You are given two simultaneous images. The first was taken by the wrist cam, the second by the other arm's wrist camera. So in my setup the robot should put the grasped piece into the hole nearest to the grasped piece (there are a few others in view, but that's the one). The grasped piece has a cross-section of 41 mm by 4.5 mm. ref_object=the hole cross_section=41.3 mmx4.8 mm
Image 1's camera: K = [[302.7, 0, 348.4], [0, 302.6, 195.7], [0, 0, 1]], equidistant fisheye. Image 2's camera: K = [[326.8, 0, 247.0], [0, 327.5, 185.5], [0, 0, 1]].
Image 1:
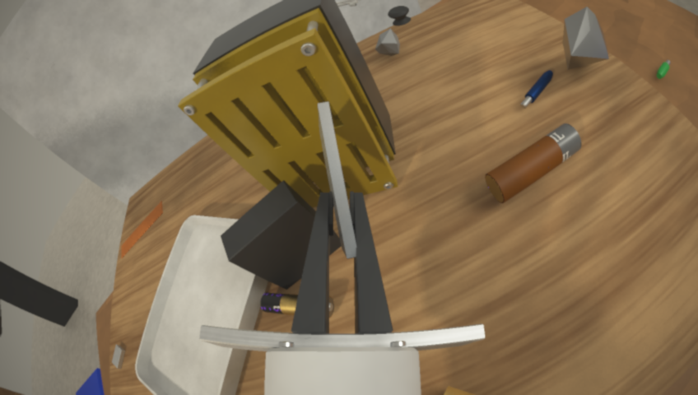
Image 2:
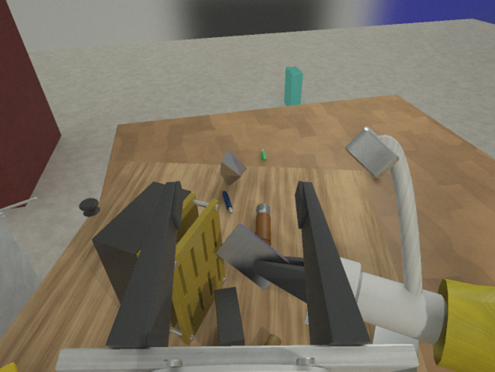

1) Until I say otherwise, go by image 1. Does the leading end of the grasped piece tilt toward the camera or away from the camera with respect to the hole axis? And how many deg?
toward, 28 degrees
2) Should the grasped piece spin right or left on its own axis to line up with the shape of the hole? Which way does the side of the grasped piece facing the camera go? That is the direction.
left
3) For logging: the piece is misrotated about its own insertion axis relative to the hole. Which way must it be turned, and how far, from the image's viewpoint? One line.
counterclockwise 24 degrees
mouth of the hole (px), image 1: (321, 99)
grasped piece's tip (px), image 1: (323, 118)
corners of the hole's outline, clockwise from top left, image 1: (297, 70), (306, 66), (343, 125), (334, 127)
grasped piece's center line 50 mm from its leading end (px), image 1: (343, 224)
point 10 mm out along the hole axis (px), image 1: (320, 112)
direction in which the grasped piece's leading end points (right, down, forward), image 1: [-0.19, -0.98, 0.06]
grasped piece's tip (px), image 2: (227, 238)
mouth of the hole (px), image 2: (214, 234)
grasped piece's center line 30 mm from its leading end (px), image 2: (251, 256)
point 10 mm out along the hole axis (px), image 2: (223, 237)
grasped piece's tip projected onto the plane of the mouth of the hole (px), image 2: (215, 234)
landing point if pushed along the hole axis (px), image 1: (324, 100)
